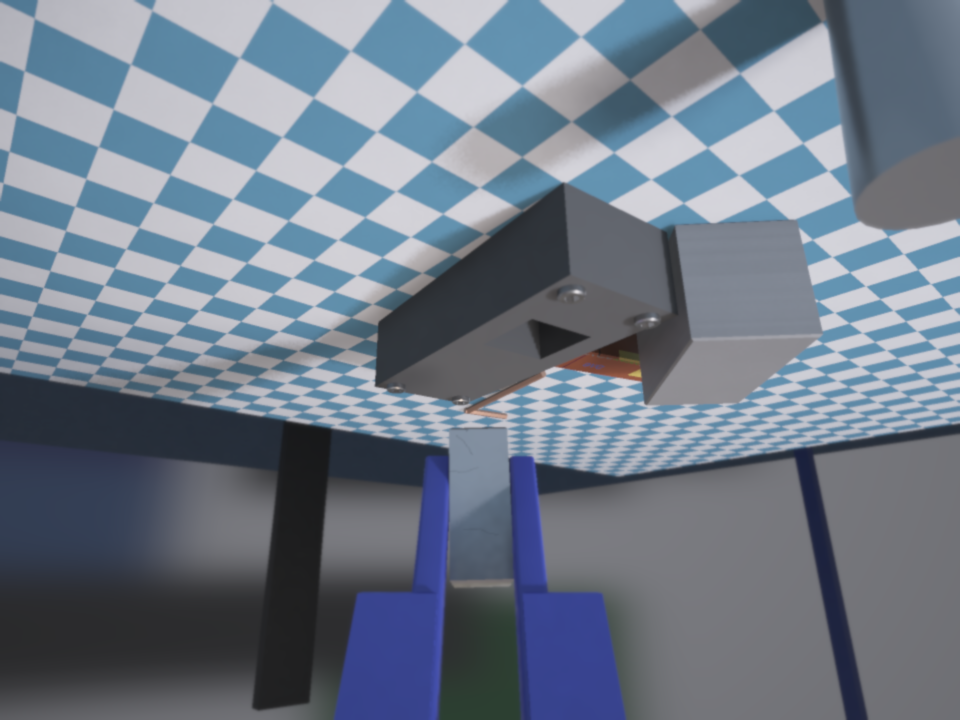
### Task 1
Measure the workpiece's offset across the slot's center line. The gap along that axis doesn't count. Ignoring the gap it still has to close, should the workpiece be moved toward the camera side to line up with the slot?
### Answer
Yes
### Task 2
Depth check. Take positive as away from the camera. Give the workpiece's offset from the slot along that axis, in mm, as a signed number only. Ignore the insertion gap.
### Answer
+6.0
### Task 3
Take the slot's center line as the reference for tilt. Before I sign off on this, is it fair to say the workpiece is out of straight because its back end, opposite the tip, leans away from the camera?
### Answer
No
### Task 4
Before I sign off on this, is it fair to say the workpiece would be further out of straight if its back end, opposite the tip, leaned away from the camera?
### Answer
No
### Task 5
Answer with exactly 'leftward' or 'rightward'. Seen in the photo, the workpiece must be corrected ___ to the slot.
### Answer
rightward
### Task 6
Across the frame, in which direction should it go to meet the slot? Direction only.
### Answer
right
